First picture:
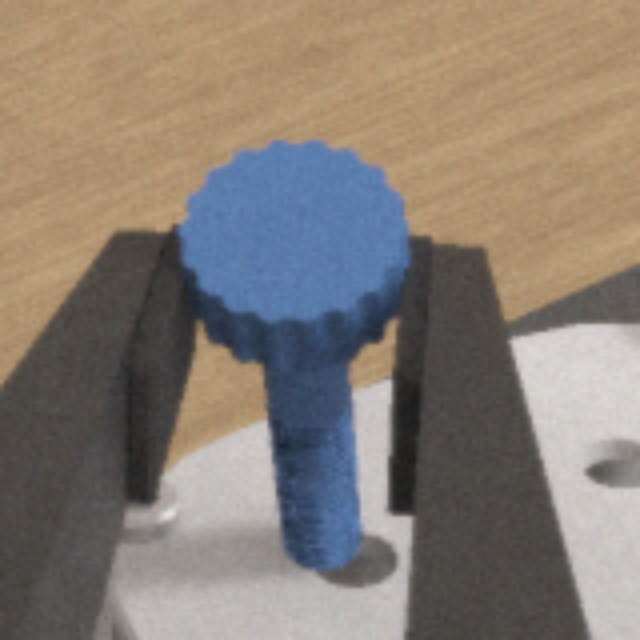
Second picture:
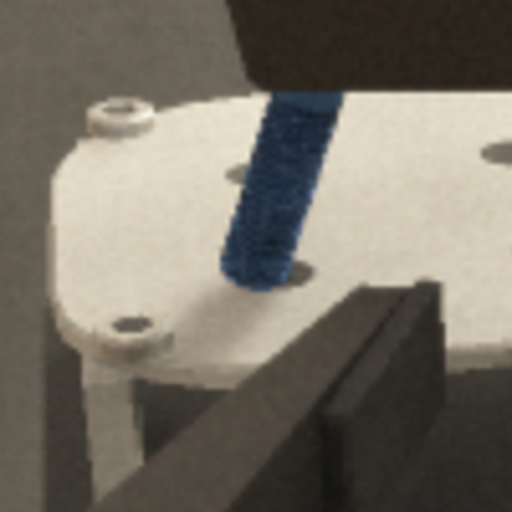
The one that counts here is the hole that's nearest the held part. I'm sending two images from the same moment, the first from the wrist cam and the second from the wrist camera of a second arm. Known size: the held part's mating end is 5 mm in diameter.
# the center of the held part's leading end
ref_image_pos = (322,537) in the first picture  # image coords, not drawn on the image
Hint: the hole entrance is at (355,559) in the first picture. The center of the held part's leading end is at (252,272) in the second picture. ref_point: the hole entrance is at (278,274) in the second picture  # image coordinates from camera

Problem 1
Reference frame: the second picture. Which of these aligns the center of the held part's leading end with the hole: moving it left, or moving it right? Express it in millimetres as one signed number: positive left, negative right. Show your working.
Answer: Tip at (252,272), hole at (278,274)
Gap along the axis ≈ 1.0 mm
Pushed straight in, it lands at (253,284)
Its miss has a component of 25.1 px left
Scale that way ≈ 14.44 px/mm
Offset = 25.1 / 14.44 = 1.7 mm
Answer: -1.7
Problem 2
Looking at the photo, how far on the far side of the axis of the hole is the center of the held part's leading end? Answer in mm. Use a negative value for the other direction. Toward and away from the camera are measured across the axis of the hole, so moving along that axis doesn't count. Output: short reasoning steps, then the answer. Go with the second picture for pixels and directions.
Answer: The second picture: tip at (252,272), hole at (278,274)
The first picture: tip at (322,537), hole at (355,559)
Let g be the gap along the axis, d the offset away from the second picture's camera, and s the offset to the right in the second picture
s ≈ -1.7 mm
In the second picture it looks 0.3 mm out along the axis: 0.91 g + 0.41 d = 0.3
In the first picture it looks -2.0 mm across the axis (right is positive): 0.88 d + 0.47 s = -2.0
Solving: g = 0.9 mm, d = -1.4 mm
Answer: -1.4
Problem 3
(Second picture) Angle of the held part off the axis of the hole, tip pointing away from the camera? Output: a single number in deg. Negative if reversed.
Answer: 12
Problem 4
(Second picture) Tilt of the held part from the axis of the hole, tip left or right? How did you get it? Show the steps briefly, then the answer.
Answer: Tip at (252,272)
10 mm back along its center line: (287,159)
If it were straight, that would be at (242,142)
The difference has a component of 43.6 px right
At about 14.84 px/mm, that's 43.6 / 14.84 = 2.9 mm
Its rear end leans asin(2.9 / 10) = 17° that way, so its tip points left
Answer: left
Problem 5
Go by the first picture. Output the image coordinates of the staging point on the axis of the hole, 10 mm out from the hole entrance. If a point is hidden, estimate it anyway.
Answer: (356,426)
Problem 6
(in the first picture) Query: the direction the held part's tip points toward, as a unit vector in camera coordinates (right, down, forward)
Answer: [0.02, 0.63, 0.78]
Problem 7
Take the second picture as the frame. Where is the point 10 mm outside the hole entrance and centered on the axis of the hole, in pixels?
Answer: (268,146)
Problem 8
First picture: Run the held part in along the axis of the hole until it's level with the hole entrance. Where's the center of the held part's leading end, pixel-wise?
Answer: (322,550)
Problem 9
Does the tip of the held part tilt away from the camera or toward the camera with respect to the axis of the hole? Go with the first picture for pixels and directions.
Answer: away
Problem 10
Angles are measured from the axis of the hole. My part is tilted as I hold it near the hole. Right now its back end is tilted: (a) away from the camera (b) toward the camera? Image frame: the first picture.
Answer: b
